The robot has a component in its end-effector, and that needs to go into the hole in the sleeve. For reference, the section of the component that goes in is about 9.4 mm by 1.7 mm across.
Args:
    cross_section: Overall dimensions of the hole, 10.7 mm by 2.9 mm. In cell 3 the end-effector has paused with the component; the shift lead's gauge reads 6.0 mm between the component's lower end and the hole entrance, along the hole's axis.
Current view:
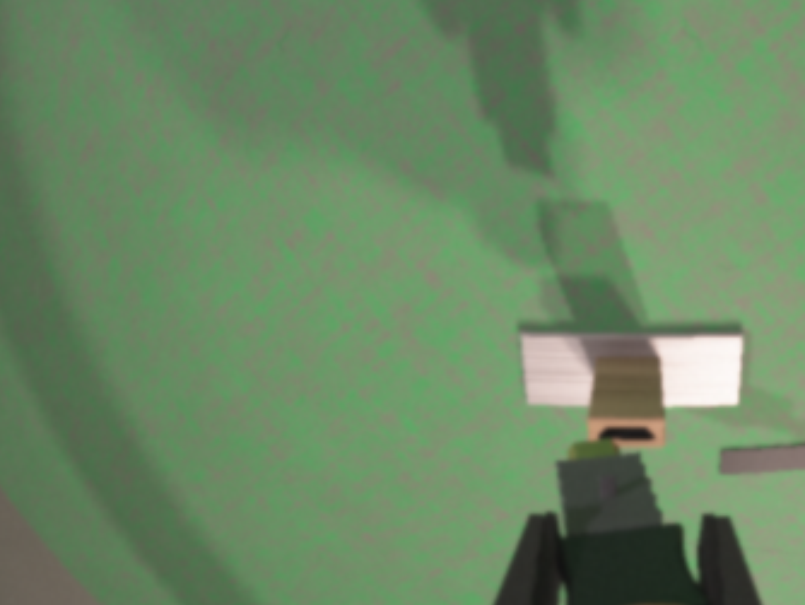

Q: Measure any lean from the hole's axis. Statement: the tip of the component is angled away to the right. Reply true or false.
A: false
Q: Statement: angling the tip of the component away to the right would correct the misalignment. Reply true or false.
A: true
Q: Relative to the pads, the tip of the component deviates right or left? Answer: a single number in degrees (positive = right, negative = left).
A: -12
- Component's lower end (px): (592, 444)
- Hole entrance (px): (626, 433)
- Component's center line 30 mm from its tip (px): (622, 563)
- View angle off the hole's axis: 36°
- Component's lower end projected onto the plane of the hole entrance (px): (594, 425)
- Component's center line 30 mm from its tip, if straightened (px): (578, 565)
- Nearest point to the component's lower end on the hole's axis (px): (625, 452)
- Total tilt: 12°
